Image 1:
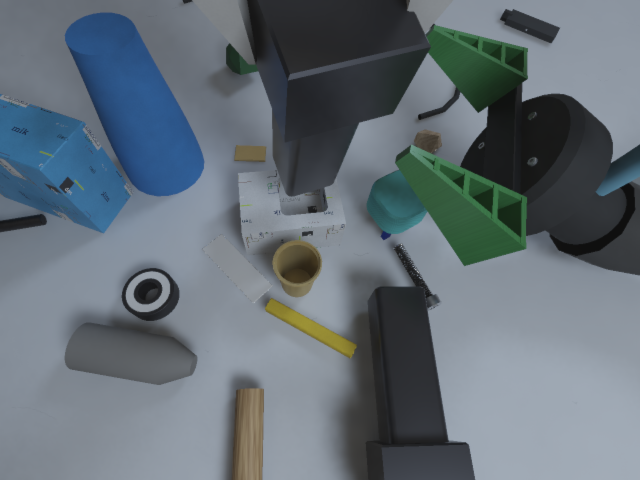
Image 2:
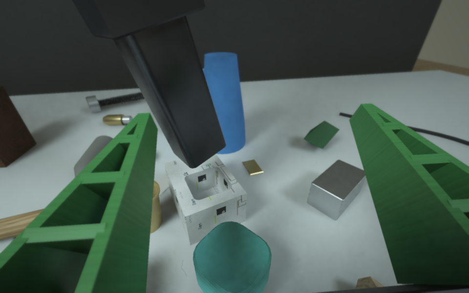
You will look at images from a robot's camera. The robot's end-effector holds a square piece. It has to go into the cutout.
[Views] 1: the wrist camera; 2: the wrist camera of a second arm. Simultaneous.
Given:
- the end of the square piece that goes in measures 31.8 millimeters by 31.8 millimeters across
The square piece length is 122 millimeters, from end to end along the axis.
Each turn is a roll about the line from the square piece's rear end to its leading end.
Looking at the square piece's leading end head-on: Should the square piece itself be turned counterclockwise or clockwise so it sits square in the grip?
counterclockwise

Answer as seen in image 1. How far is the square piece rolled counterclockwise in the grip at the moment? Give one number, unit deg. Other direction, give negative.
+20

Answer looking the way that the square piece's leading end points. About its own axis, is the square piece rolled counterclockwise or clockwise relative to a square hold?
counterclockwise

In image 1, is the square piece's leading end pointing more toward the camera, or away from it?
away
